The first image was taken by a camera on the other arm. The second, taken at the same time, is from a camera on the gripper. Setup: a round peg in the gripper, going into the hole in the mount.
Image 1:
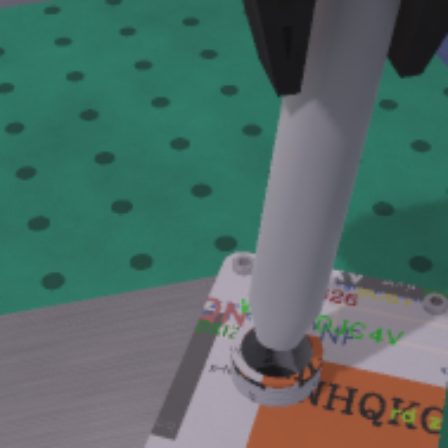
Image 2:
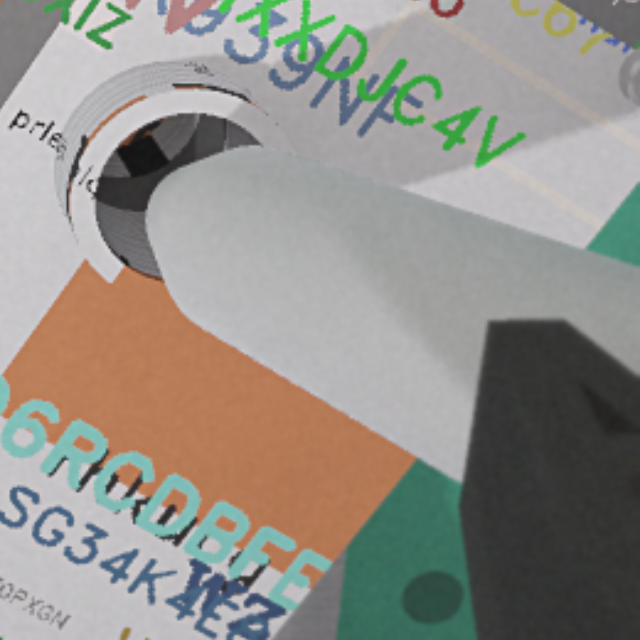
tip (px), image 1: (277, 337)
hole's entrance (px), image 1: (277, 348)
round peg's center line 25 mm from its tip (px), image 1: (300, 231)
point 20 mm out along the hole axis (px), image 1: (281, 282)
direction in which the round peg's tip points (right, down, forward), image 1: [-0.14, 0.76, 0.64]
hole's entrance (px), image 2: (186, 199)
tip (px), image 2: (196, 217)
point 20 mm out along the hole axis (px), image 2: (255, 305)
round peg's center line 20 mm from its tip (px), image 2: (324, 276)
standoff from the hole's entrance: 3.7 mm
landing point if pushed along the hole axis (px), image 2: (184, 200)
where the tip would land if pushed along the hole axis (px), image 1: (276, 349)

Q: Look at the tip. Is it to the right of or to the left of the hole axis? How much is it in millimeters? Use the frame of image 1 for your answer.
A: 0.1 mm left

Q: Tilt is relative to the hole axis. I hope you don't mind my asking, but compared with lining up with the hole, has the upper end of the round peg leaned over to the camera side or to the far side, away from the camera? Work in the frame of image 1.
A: Far side

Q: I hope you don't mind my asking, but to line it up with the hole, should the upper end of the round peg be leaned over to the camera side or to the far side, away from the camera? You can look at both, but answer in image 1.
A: Camera side

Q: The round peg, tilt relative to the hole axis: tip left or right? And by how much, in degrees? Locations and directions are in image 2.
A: 11.2° left

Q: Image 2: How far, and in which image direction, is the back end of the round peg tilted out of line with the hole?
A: 11.2° to the right
